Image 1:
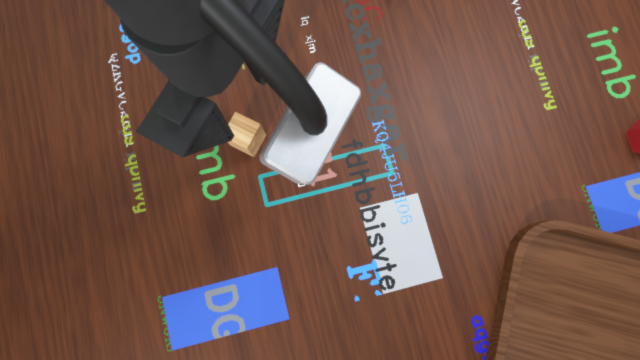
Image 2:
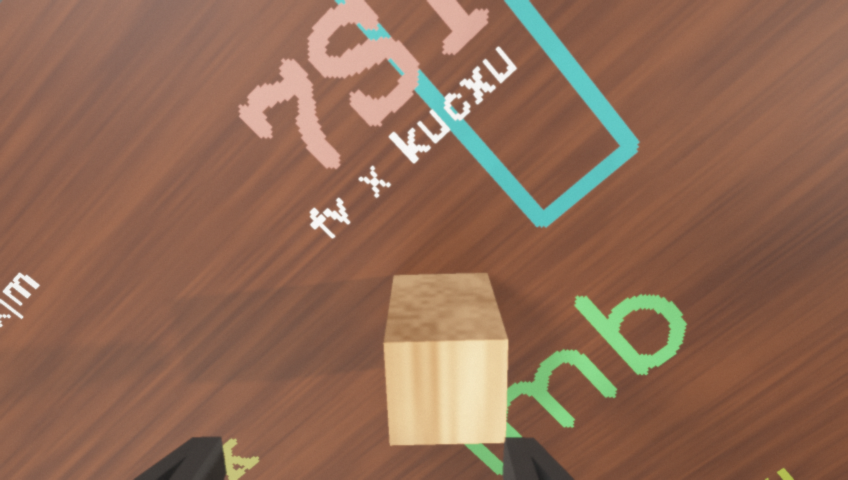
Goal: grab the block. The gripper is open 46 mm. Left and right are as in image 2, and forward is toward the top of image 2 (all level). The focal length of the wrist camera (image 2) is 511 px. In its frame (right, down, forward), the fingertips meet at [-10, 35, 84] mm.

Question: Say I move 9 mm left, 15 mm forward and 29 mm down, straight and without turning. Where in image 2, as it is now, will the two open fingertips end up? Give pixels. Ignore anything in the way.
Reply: [223, 298] and [443, 298]

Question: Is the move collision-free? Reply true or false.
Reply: false

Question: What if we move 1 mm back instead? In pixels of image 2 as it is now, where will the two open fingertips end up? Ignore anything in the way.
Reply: [224, 459] and [503, 459]

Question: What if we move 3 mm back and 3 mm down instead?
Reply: [233, 457] and [499, 457]

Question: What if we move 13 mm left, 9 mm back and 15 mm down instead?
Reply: [190, 440] and [423, 441]
